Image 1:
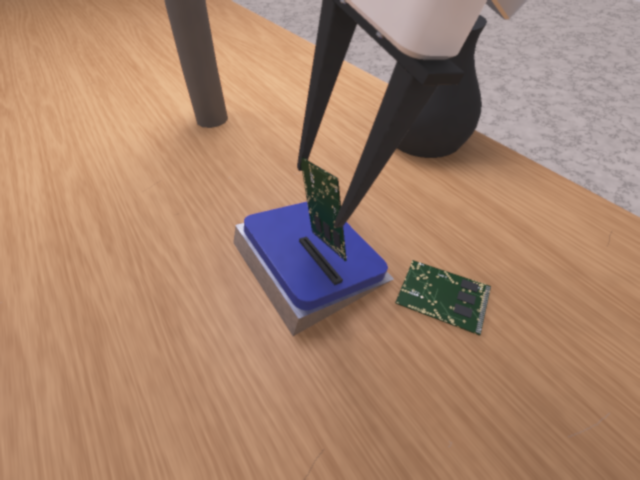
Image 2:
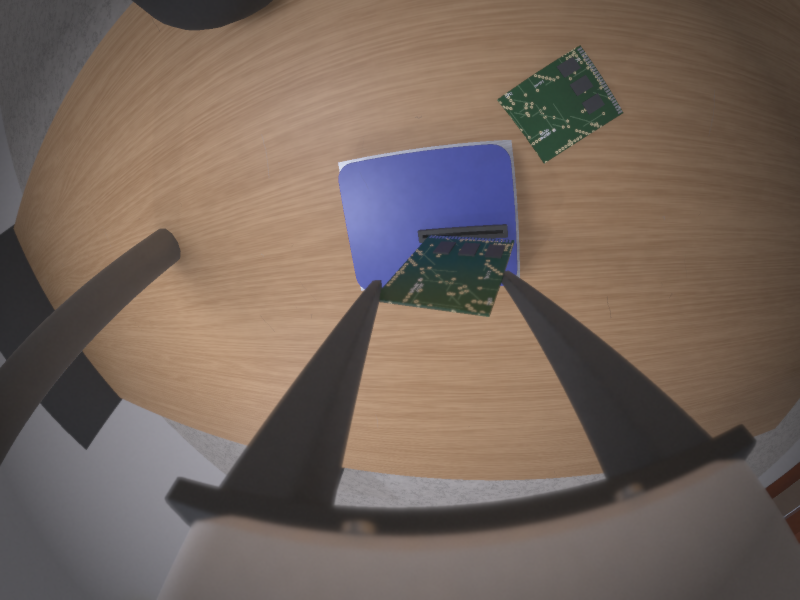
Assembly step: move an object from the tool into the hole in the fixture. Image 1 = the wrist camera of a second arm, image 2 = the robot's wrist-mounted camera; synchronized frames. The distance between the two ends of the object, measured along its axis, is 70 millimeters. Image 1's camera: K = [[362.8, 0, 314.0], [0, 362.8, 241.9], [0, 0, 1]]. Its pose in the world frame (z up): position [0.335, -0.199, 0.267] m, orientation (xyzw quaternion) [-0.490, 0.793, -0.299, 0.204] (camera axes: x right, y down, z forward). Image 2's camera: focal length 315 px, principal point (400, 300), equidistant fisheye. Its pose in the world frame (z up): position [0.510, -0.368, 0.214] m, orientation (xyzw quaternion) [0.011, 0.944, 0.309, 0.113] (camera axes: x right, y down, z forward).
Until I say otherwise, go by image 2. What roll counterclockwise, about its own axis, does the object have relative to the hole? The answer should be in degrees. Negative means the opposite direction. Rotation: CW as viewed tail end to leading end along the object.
-2
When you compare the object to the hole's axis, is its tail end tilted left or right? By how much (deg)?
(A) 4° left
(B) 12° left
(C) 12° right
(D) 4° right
B
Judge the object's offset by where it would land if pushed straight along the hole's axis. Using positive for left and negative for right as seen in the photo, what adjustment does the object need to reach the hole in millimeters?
+5.5 mm
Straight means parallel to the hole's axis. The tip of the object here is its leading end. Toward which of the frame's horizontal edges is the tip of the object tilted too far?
Toward the top edge
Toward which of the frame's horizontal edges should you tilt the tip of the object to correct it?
Toward the bottom edge
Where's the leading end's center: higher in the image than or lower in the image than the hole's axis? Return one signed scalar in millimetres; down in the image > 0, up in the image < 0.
-1.6
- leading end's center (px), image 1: (328, 245)
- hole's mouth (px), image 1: (320, 257)
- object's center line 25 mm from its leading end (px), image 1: (324, 220)
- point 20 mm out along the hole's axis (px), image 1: (324, 240)
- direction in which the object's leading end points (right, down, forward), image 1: [0.13, 0.81, 0.57]
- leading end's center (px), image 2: (470, 238)
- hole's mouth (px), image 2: (462, 233)
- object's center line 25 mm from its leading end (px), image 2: (458, 257)
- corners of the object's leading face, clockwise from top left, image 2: (430, 235), (513, 239), (513, 242), (430, 237)
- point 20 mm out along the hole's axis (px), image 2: (460, 240)
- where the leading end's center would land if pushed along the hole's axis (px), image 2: (471, 232)
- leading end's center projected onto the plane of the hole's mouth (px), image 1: (324, 261)
